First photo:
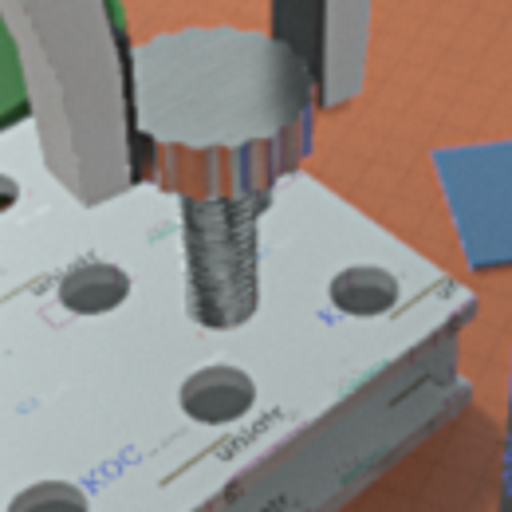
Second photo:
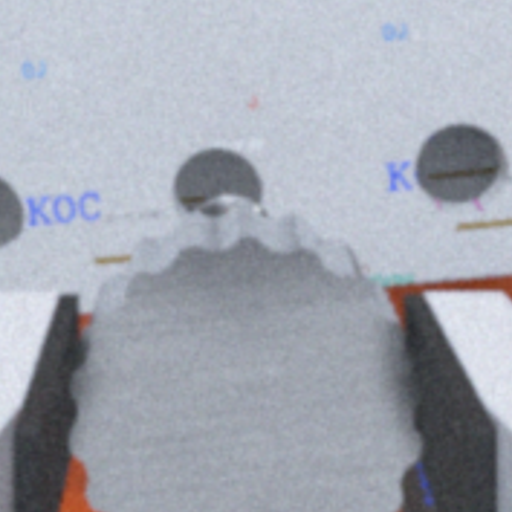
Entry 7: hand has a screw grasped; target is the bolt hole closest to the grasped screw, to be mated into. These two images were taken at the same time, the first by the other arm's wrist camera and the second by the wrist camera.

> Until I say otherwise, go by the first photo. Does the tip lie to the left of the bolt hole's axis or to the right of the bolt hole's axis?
right
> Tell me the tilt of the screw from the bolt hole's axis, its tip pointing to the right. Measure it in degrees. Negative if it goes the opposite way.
-2.1
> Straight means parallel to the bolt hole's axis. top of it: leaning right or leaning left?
right
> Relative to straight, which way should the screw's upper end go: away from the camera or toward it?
Its upper end should go toward the camera.
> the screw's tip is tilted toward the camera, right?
yes
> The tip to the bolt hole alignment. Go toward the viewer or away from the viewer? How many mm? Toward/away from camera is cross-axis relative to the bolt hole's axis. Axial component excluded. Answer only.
1.6 mm toward
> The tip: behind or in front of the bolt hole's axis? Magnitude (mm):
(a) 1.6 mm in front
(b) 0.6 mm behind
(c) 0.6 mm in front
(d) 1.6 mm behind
d
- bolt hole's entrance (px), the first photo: [217, 394]
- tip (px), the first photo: [221, 305]
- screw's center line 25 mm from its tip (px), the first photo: [217, 214]
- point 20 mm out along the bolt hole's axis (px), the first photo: [211, 332]
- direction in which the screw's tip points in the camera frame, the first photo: [-0.05, 0.78, 0.62]
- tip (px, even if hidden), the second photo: [230, 242]
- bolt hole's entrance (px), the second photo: [217, 193]
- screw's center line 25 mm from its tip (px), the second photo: [235, 303]
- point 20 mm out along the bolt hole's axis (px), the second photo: [212, 230]
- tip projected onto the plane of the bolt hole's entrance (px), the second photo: [234, 193]
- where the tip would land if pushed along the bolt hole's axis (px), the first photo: [228, 387]
